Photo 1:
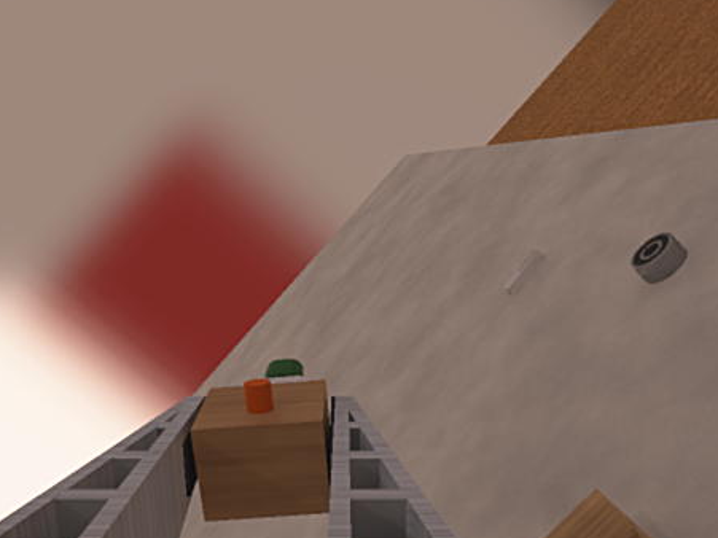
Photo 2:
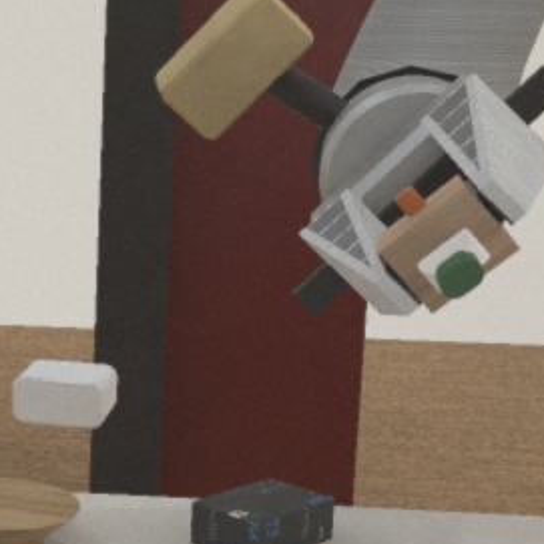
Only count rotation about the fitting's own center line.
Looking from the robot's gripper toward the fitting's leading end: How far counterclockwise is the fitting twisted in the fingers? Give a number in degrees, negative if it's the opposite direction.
5
